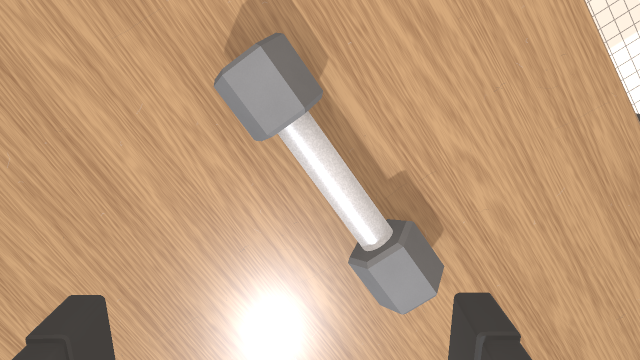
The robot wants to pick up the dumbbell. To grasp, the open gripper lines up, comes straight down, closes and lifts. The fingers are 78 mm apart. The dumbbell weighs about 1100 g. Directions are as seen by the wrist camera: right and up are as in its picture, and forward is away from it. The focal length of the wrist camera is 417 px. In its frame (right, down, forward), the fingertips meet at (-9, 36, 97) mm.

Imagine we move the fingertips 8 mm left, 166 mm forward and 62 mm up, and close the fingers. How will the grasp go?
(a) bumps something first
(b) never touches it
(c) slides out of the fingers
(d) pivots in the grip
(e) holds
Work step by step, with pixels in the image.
Open fingertips: (230, 139) and (354, 138)
Their height above the table: 27 mm
Way in: clear.
The fingers overlap it by 20 mm from their tips.
They meet a corner or a slope.
That's too steep for friction to hold.
Answer: c

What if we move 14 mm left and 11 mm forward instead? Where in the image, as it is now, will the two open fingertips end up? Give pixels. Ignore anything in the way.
(78, 320) and (381, 318)

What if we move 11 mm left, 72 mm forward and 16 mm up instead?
(173, 229) and (366, 227)

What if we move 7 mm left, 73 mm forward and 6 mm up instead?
(184, 253) and (376, 252)

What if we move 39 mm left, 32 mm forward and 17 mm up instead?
(36, 242) and (289, 240)
